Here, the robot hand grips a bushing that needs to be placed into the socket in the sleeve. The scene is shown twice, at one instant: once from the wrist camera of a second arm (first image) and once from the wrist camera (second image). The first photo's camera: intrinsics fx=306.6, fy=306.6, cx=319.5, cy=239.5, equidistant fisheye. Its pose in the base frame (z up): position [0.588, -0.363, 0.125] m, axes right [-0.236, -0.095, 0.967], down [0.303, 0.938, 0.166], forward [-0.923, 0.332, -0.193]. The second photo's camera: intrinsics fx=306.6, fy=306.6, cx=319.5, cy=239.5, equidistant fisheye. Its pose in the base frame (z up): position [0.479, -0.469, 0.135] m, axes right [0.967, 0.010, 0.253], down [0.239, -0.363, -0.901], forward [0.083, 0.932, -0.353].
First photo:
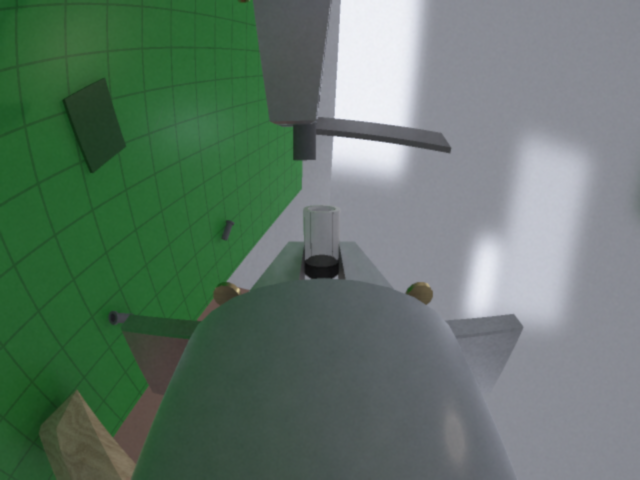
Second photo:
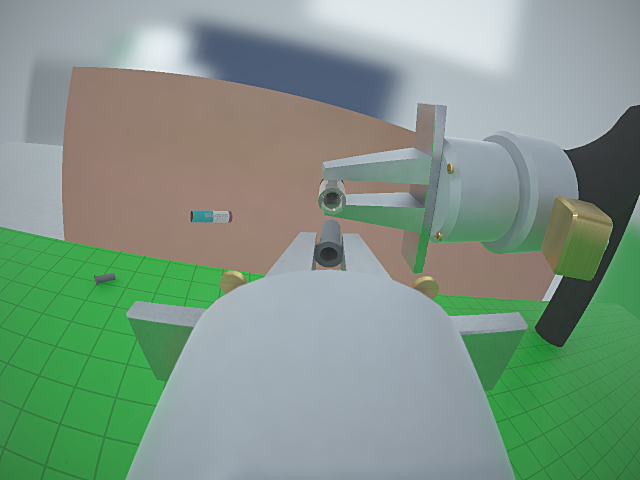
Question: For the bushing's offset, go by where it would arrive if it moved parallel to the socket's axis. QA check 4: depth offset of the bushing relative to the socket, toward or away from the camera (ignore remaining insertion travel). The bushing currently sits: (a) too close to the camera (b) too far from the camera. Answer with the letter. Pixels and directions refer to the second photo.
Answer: b
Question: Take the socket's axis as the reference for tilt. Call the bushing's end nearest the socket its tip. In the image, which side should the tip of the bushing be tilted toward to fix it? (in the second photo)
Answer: Left
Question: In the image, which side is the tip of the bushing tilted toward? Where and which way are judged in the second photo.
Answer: Right
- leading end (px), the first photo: [304, 160]
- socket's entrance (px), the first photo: [321, 208]
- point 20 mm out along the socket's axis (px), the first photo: [321, 147]
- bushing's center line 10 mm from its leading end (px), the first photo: [304, 129]
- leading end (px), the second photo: [331, 228]
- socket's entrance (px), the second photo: [332, 201]
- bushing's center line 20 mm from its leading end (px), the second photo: [328, 253]
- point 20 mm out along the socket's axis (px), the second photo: [332, 219]
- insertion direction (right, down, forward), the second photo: [0.03, -0.45, 0.89]
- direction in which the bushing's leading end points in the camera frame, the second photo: [0.07, -0.45, 0.89]
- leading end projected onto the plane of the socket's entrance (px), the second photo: [331, 213]
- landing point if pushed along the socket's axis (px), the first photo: [305, 208]
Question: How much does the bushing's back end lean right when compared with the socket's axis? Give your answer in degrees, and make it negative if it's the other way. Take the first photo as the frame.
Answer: 0
